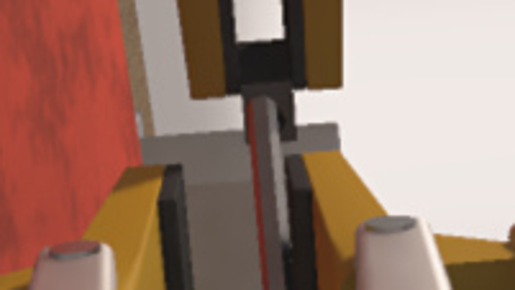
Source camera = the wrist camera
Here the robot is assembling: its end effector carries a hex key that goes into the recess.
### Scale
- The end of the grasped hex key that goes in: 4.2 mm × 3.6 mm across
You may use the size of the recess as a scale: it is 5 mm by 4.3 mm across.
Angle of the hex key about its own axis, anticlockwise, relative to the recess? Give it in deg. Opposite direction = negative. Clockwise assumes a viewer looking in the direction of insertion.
+6

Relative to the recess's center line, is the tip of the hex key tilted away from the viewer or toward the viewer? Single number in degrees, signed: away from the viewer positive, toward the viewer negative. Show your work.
Tip at (260, 103)
20 mm back along its center line: (272, 226)
If it were straight, that would be at (268, 169)
The difference has a component of 68.0 px away from the viewer
At about 6.64 px/mm, that's 68.0 / 6.64 = 10.2 mm
Its back end leans asin(10.2 / 20) = 31° that way, so its tip points toward the viewer
Final answer: -31

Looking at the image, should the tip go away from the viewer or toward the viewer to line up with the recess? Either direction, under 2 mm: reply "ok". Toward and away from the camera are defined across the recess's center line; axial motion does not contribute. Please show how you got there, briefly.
Tip at (260, 103), recess at (270, 121)
Gap along the axis ≈ 3.7 mm
Pushed straight in, it lands at (259, 92)
Its miss has a component of 30.5 px toward the viewer
Scale that way ≈ 6.26 px/mm
Offset = 30.5 / 6.26 = 4.9 mm
Final answer: Away
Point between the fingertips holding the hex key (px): (240, 243)
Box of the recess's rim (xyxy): [254, 108, 286, 135]
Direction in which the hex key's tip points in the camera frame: [-0.10, -0.88, 0.47]
